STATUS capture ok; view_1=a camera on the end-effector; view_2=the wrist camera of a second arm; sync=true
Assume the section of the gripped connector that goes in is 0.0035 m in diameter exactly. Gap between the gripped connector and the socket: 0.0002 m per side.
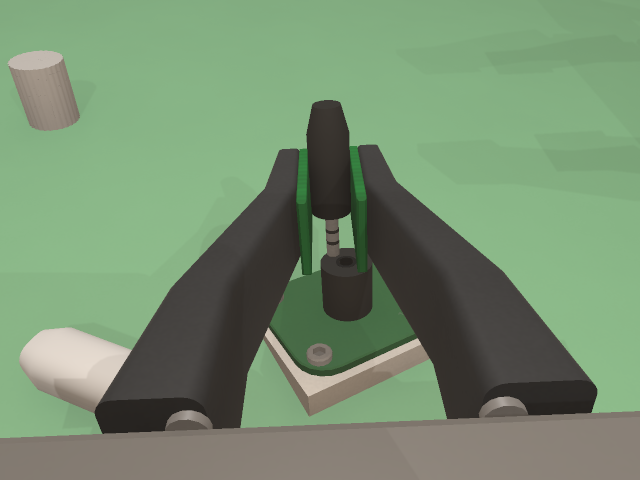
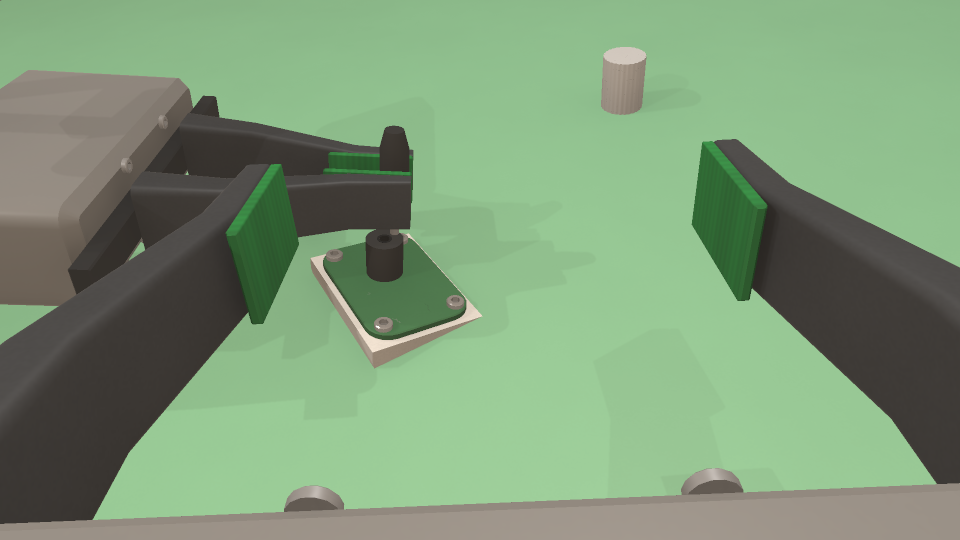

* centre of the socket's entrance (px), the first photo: [346, 261]
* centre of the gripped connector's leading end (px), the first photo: [333, 254]
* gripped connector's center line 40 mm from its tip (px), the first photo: [326, 113]
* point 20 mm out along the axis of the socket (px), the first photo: [344, 195]
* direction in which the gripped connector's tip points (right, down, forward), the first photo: [0.05, 0.85, 0.52]
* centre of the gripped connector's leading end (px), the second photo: [394, 233]
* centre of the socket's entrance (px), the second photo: [384, 238]
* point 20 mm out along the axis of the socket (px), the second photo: [383, 191]
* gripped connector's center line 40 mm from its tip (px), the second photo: [394, 135]
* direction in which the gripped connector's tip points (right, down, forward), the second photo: [-0.07, 0.81, 0.58]
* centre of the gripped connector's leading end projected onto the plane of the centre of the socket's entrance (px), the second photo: [394, 234]
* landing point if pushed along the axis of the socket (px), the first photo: [333, 255]
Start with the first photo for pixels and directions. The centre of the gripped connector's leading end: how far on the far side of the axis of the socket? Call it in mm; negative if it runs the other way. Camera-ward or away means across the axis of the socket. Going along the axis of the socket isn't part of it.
3.5
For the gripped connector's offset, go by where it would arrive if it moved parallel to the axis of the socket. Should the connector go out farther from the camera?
No
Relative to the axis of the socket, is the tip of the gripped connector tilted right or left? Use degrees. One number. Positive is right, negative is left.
0
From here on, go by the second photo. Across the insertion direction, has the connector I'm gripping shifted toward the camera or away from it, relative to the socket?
It has shifted away from the camera.
